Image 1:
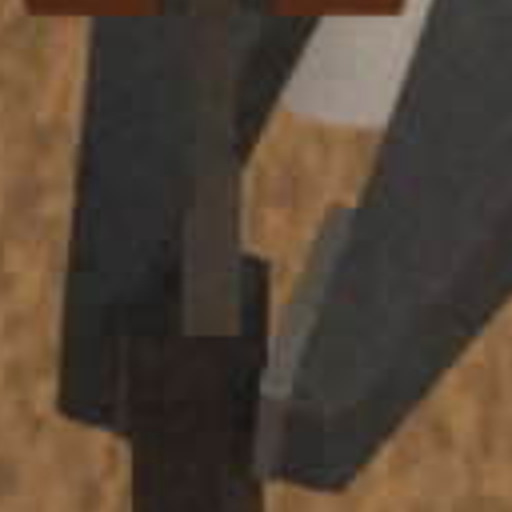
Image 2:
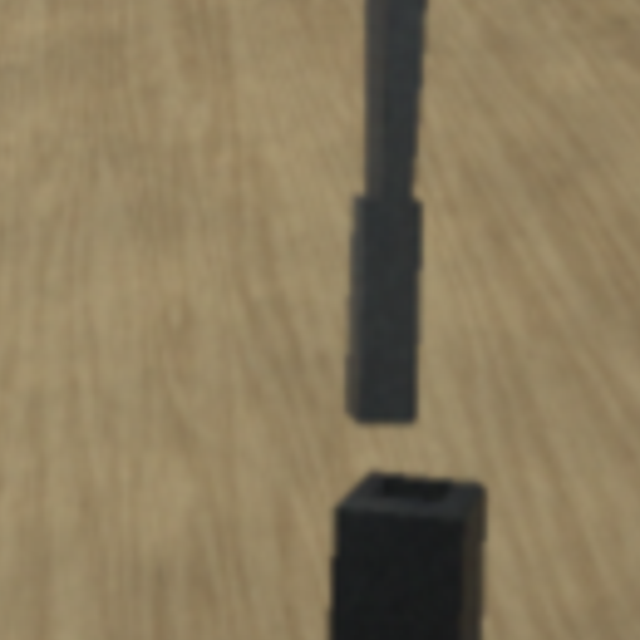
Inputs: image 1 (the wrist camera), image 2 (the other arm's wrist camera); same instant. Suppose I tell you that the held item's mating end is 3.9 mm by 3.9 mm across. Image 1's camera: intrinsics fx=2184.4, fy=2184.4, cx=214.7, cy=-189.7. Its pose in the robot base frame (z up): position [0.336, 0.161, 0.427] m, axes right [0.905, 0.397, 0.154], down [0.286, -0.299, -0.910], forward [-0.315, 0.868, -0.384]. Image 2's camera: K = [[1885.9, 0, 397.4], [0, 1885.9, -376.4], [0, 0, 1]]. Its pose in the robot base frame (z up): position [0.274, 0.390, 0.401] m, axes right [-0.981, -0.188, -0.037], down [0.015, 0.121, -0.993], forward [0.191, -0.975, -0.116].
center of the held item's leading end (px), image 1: (210, 313)
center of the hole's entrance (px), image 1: (198, 277)
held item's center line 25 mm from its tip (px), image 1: (213, 57)
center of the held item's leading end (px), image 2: (379, 418)
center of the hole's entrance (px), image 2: (412, 489)
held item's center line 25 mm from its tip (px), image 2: (394, 13)
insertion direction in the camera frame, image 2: [-0.04, 0.98, -0.19]
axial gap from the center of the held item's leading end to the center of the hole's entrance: 3 mm
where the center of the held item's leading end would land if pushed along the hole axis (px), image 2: (377, 467)
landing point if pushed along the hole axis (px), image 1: (210, 339)

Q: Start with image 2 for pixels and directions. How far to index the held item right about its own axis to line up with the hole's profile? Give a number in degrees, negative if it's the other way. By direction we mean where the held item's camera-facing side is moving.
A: -27

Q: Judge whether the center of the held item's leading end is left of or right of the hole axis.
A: left

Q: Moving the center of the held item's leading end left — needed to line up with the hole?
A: no

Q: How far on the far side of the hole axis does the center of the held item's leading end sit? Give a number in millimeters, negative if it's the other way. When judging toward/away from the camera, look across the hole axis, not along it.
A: 5

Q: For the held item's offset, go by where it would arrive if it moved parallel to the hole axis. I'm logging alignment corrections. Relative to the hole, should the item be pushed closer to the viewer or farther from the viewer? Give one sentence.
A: It should be pushed closer to the viewer.
